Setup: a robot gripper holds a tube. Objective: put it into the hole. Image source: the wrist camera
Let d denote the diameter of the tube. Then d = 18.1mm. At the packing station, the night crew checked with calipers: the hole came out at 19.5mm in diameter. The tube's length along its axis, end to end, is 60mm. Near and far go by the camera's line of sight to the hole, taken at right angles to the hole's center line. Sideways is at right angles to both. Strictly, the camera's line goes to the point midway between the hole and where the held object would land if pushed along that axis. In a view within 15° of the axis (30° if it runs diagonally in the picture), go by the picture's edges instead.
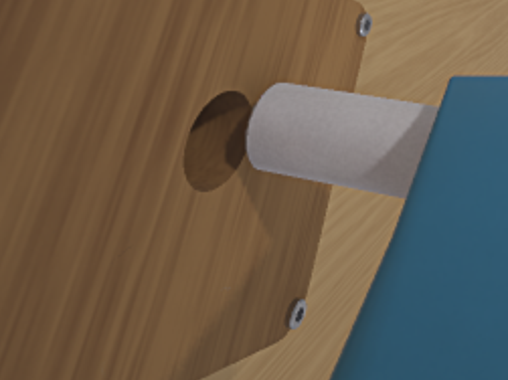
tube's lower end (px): (269, 124)
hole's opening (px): (220, 140)
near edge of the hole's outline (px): (188, 134)
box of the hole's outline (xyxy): [183, 90, 252, 191]
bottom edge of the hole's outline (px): (203, 192)
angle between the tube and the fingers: 74.4 degrees
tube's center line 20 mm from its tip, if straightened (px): (352, 141)
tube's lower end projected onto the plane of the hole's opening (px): (255, 122)
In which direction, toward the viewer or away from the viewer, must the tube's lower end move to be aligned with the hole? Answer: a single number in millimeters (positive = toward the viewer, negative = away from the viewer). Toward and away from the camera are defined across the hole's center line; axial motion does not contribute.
+9.5
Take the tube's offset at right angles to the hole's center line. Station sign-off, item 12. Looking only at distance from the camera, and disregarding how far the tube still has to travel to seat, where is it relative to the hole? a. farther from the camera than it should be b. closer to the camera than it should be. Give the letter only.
a
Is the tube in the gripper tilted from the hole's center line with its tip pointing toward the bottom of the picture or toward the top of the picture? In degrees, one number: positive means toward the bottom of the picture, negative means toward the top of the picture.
+0.9
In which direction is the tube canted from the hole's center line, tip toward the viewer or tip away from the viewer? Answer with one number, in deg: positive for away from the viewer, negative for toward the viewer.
-1.3
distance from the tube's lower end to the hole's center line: 10.6 mm
